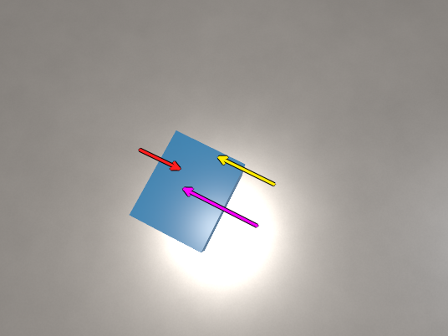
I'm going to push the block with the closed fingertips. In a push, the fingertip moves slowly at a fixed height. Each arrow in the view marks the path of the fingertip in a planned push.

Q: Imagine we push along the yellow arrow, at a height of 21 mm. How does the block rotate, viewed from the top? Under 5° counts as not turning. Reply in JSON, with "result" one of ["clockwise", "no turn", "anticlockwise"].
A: {"result": "anticlockwise"}
